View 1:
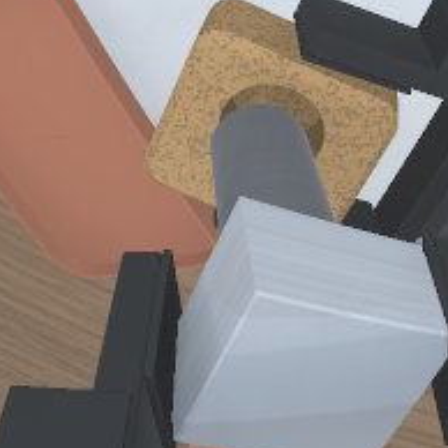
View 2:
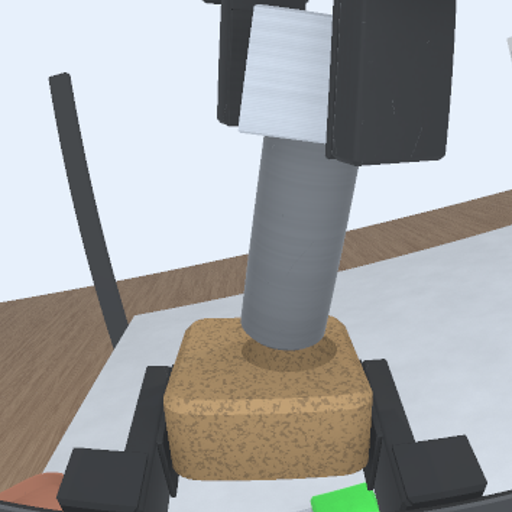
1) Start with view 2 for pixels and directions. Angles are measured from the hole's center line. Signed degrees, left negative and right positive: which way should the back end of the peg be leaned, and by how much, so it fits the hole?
-9°

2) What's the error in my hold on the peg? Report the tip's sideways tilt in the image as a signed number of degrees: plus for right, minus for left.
-9°

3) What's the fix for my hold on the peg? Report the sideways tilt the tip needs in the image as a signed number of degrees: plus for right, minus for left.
9°

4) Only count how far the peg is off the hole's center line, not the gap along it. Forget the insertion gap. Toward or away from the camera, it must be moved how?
Toward the camera

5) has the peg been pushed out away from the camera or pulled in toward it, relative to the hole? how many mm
pushed out away from the camera, 1.9 mm

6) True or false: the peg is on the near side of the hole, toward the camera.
False

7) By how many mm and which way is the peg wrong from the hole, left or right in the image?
1.7 mm left

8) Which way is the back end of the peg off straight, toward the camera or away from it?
Toward the camera, by 11°.

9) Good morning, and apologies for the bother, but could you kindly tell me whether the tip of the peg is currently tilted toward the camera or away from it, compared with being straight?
Away

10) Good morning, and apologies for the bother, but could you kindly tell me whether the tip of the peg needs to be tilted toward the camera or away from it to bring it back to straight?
Toward
